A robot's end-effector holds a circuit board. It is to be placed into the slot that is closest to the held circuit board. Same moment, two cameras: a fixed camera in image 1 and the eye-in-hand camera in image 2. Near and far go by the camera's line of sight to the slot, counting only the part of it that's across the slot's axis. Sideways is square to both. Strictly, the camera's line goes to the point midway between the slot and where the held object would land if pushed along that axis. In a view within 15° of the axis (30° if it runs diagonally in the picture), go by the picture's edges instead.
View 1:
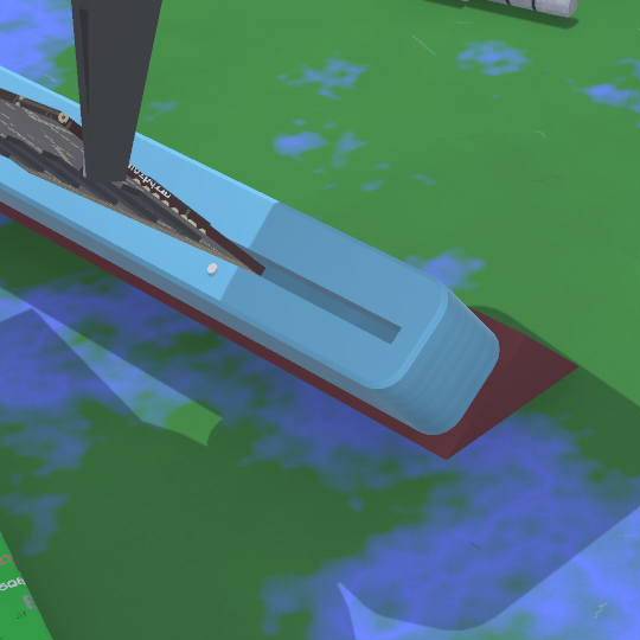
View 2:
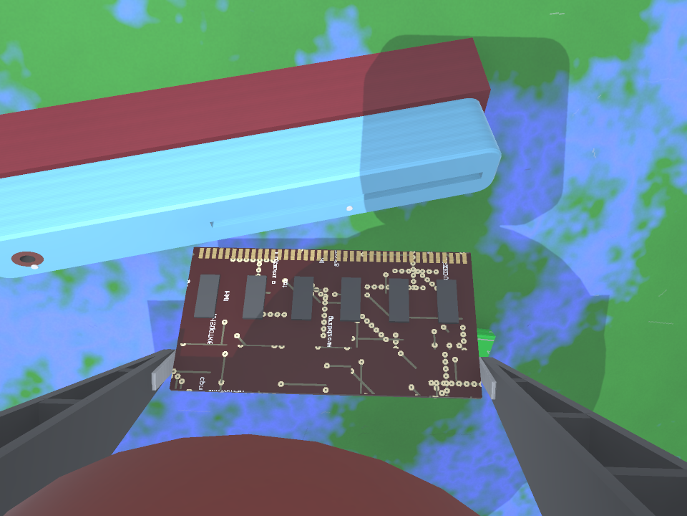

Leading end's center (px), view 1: (137, 216)
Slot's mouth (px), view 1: (227, 248)
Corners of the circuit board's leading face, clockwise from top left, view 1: (39, 168), (260, 265), (254, 273), (34, 175)
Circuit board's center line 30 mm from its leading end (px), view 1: (8, 120)
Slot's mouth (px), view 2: (349, 199)
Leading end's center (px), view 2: (331, 250)
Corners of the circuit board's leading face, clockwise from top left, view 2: (200, 246), (464, 251), (463, 254), (201, 249)
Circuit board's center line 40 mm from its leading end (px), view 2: (325, 377)
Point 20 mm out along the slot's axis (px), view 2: (363, 254)
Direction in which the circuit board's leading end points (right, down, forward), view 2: [0.03, -0.88, 0.48]
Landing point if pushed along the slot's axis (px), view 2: (322, 212)
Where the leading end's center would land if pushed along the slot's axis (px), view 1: (182, 252)
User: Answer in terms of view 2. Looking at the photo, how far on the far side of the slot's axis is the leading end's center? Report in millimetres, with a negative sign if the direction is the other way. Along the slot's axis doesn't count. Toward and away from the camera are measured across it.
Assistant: +3.6
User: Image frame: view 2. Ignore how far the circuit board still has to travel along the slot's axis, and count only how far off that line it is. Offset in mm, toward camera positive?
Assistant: -3.6 mm
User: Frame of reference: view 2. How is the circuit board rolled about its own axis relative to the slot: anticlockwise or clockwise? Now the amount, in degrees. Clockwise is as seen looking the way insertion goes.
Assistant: 0.0°
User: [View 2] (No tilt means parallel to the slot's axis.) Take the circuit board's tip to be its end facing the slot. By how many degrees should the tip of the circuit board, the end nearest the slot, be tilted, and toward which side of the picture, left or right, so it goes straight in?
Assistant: 13.7° to the left
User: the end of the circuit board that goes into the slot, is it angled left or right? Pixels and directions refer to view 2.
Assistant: right
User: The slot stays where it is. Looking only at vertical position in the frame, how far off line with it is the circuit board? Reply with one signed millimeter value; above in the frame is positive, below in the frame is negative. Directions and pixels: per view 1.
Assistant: -5.8 mm
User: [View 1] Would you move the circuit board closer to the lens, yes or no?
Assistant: Yes
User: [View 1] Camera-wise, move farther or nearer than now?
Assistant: Nearer
